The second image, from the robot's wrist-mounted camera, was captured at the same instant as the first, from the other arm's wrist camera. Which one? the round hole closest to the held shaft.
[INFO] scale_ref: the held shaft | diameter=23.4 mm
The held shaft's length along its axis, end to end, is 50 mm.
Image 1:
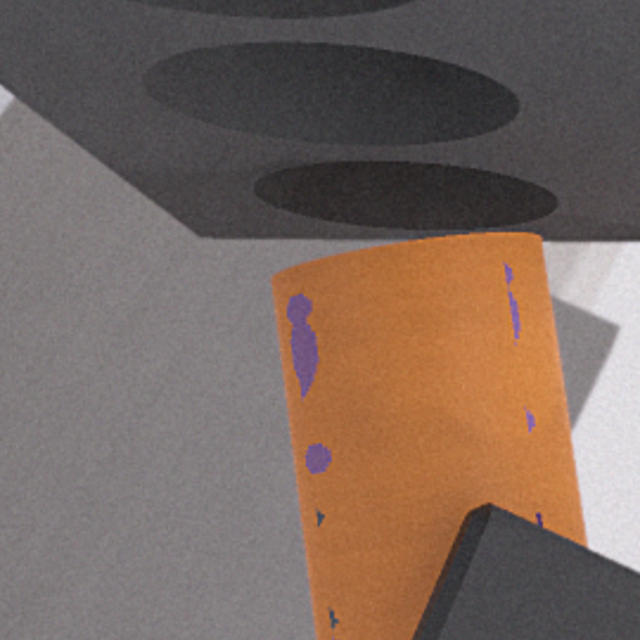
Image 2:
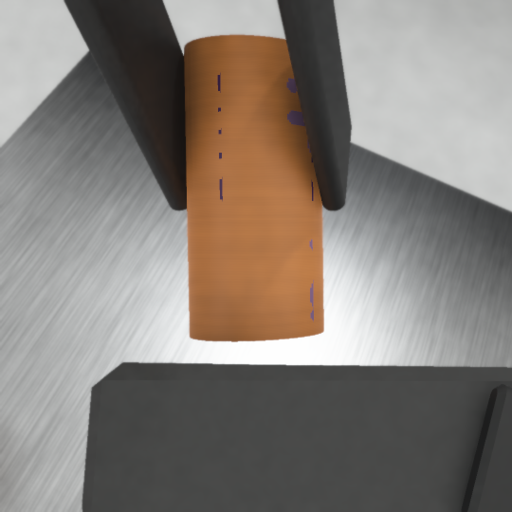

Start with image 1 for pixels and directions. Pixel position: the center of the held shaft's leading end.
(409, 259)
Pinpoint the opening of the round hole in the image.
(408, 198)
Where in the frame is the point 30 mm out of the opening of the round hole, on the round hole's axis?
(385, 535)
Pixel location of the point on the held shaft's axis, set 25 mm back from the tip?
(449, 546)
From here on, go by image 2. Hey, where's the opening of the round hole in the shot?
(229, 370)
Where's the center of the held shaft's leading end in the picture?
(258, 333)
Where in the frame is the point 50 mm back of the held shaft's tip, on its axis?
(253, 54)
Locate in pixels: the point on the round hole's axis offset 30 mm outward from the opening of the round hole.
(237, 206)
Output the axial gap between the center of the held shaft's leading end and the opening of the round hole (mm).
6.6 mm
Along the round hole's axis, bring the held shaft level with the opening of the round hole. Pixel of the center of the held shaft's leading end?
(256, 370)
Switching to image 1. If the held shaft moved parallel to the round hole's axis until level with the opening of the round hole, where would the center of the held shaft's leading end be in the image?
(413, 186)
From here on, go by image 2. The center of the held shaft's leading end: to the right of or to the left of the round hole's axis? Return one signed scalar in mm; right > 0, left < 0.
4.6
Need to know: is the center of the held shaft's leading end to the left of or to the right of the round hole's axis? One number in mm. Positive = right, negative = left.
4.6
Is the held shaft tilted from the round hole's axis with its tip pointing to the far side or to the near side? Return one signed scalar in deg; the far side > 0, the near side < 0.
11
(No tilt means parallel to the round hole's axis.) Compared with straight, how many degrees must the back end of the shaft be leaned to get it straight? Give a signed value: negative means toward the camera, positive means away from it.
+11°
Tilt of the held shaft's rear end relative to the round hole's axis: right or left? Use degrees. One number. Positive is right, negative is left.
-3
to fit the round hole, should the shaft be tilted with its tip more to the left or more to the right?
left
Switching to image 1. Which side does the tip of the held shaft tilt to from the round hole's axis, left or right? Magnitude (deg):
Left, 11 degrees
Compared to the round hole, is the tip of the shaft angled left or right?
Left.
